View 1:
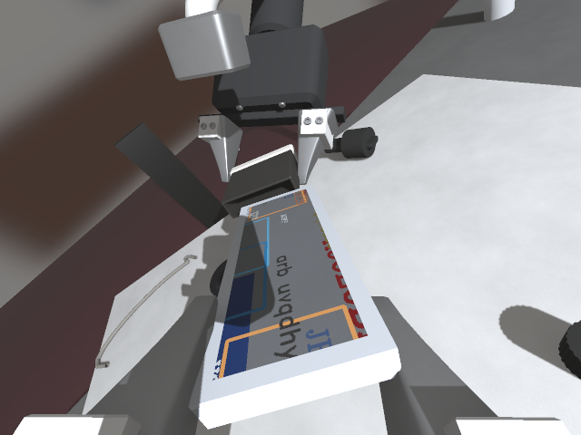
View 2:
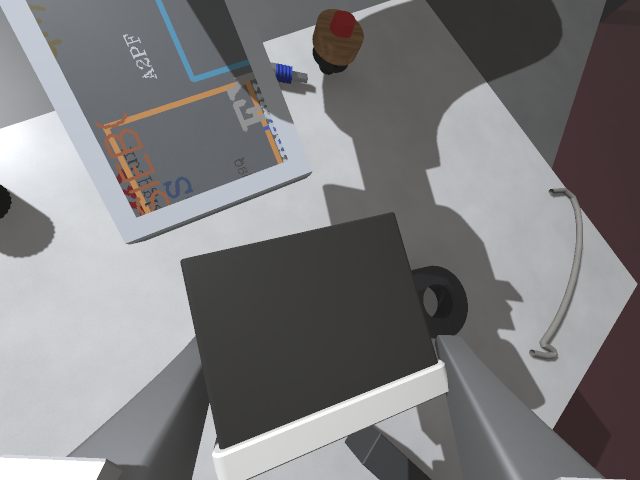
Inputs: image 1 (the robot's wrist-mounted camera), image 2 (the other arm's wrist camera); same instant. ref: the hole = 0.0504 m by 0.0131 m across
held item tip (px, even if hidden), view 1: (278, 202)
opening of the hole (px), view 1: (259, 199)
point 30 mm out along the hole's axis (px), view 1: (254, 229)
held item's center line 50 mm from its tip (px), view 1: (282, 242)
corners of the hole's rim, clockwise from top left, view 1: (223, 204), (289, 179), (297, 194), (233, 217)
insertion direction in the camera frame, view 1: [0.01, -0.65, 0.76]
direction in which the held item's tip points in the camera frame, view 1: [-0.08, -0.42, 0.91]
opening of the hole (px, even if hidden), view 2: (293, 238)
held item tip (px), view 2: (227, 208)
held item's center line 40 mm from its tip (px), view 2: (154, 47)
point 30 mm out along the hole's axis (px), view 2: (267, 133)
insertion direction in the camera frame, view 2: [0.25, 0.96, -0.09]
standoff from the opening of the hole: 11.4 mm
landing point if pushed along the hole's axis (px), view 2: (237, 250)
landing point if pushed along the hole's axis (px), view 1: (279, 192)
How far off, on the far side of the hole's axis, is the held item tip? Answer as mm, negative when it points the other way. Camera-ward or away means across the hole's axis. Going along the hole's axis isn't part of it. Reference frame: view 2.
-1.1
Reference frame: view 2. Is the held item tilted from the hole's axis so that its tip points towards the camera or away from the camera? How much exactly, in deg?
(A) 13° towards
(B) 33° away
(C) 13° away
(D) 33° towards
C
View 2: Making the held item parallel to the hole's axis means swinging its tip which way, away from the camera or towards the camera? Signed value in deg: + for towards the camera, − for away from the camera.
+13
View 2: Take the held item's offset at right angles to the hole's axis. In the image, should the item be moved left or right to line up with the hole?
Right
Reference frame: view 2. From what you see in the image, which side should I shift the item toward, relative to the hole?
The right
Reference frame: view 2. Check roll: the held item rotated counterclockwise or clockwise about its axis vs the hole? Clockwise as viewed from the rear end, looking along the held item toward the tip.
clockwise
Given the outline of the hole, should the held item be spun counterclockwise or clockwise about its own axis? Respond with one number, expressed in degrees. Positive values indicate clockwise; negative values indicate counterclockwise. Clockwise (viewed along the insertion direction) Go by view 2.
-6
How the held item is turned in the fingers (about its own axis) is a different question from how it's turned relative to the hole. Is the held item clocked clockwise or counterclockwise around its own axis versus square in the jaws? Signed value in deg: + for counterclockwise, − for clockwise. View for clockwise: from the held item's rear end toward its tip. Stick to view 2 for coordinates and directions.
+18
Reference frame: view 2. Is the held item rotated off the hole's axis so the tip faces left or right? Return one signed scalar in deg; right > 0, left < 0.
+10
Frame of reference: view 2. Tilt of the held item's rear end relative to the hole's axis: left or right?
left
